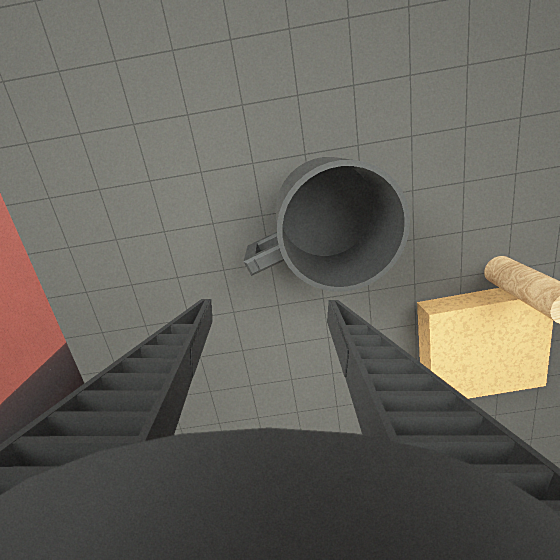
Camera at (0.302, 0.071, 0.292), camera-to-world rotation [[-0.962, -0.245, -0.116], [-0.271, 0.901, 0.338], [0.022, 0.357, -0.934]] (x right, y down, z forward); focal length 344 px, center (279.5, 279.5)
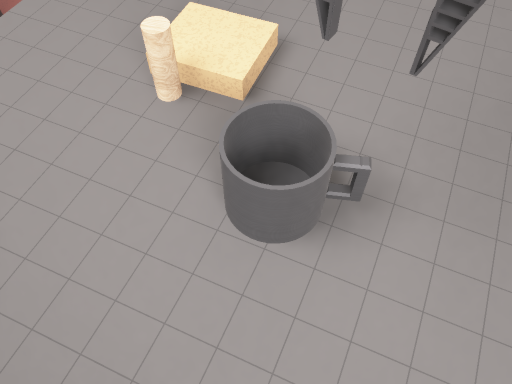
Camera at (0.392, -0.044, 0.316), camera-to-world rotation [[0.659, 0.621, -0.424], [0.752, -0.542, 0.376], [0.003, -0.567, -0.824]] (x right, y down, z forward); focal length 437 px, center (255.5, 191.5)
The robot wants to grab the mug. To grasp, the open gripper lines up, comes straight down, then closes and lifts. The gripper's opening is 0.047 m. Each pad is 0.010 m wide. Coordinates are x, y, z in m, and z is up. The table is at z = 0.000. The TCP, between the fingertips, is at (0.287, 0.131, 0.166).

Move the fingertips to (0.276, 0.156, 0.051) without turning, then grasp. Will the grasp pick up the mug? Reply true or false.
false
